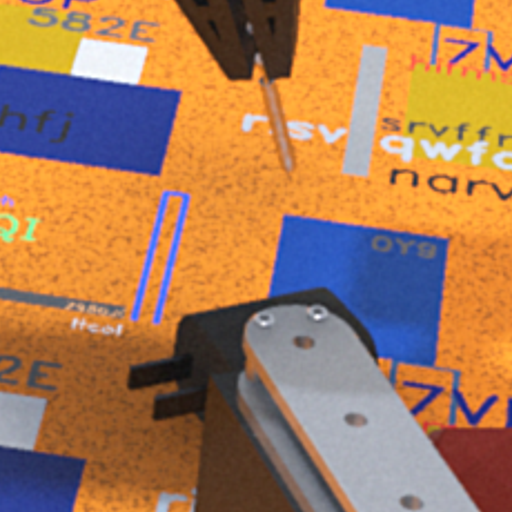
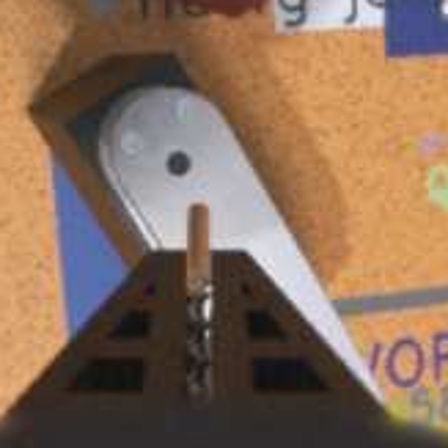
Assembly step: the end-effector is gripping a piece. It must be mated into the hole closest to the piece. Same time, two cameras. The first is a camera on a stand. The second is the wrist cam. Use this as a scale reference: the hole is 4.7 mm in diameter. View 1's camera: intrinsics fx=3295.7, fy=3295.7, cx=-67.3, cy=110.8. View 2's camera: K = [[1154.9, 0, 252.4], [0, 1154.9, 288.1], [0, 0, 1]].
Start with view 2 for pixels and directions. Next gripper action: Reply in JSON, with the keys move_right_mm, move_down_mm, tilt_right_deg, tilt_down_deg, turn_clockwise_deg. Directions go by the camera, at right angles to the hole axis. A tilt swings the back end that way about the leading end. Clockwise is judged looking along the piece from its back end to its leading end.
{"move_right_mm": 7.0, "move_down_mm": -3.4, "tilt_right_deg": 14, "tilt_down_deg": -15, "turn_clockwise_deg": 0}
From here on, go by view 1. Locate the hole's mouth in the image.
[303, 342]
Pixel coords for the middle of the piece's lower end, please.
[289, 167]
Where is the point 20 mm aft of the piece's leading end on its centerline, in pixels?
[270, 91]
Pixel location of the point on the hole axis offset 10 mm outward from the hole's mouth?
[309, 300]
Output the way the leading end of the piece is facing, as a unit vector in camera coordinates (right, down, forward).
[0.25, 0.72, 0.64]
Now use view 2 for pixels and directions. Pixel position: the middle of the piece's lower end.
[198, 212]
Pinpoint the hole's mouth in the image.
[178, 163]
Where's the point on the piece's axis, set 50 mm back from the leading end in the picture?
[198, 388]
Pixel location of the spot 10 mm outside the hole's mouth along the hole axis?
[192, 168]
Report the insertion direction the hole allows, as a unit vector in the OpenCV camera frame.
[-0.30, -0.19, 0.94]
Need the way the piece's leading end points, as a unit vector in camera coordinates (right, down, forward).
[-0.04, -0.44, 0.90]
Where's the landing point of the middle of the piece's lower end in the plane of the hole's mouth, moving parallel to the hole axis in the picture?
[140, 183]
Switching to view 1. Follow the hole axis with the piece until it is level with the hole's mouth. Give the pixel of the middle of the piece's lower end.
[266, 344]
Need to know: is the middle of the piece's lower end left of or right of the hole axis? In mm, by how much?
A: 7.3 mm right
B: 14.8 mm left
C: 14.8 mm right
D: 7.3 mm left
D
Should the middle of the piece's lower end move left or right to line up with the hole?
Right
